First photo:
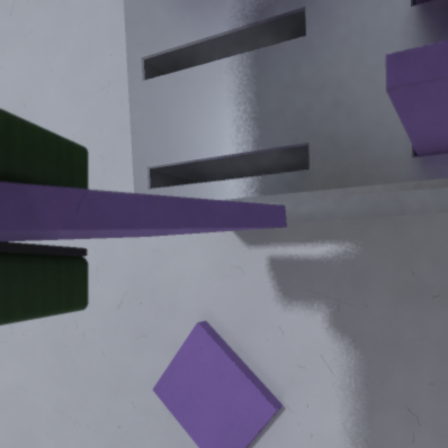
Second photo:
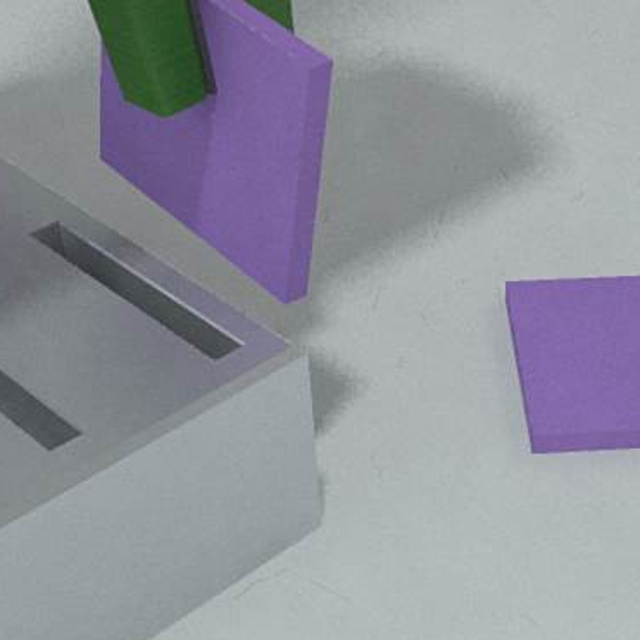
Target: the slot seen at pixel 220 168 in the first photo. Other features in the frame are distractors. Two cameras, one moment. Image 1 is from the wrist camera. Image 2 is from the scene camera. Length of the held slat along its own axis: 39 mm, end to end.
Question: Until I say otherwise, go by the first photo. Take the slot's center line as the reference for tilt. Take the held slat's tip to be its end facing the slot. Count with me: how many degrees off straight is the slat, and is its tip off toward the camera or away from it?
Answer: 6 degrees, toward the camera.
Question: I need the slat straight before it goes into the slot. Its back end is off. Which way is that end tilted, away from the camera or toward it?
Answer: Away from the camera.
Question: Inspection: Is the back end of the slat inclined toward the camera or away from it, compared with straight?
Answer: The back end is inclined 6° away from the camera.
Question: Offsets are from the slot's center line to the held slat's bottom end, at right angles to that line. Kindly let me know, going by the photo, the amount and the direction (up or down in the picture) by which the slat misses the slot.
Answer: Down, 12.8 mm
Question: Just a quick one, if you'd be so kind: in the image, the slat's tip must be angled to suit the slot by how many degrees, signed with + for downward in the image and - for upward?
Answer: +7°
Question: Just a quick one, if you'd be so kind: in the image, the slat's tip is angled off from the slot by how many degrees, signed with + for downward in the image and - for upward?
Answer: -7°
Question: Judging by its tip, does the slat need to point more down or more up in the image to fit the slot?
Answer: down
